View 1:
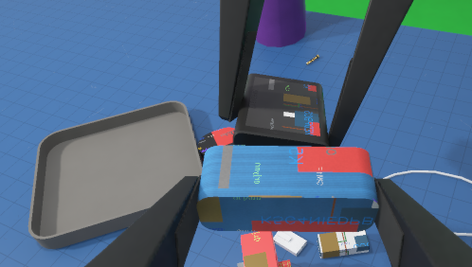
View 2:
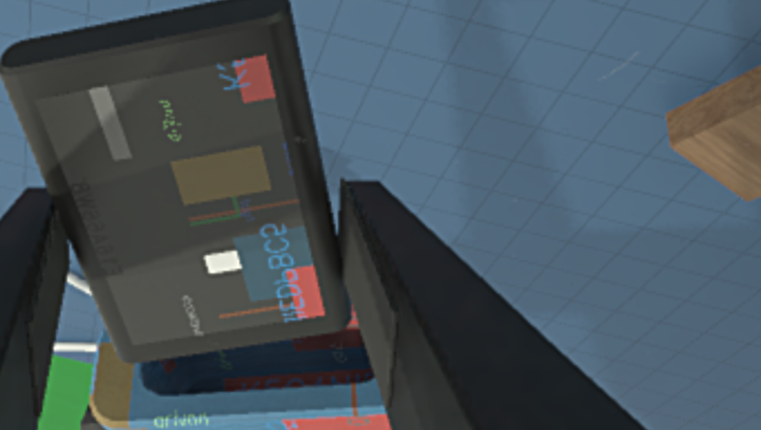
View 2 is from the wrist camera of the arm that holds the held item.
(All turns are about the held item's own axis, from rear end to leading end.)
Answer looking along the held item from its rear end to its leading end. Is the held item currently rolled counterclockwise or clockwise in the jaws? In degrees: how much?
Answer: clockwise, 2°
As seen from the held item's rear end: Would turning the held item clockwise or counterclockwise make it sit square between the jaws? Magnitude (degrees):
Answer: counterclockwise, 2°
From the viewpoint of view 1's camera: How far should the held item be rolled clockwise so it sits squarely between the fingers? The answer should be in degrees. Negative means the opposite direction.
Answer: 2
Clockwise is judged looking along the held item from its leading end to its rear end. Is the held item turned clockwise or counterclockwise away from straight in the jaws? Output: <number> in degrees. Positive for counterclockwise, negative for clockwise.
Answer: 2
